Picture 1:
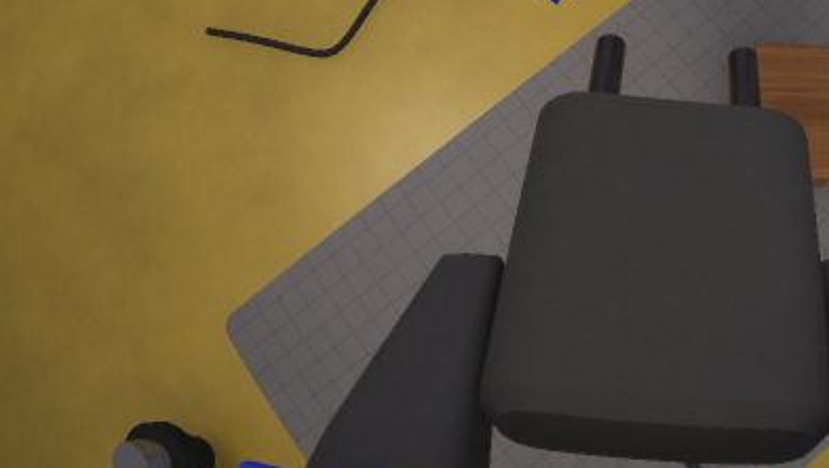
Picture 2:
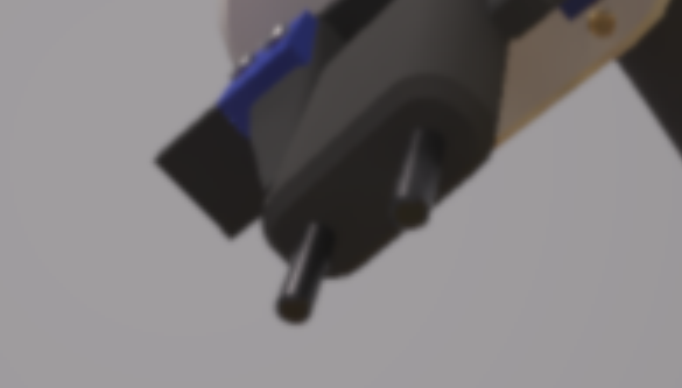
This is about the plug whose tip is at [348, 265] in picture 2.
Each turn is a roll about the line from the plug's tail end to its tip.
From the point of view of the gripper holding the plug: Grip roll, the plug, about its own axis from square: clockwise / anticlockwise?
Clockwise
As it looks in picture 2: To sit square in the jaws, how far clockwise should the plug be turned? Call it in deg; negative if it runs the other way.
4
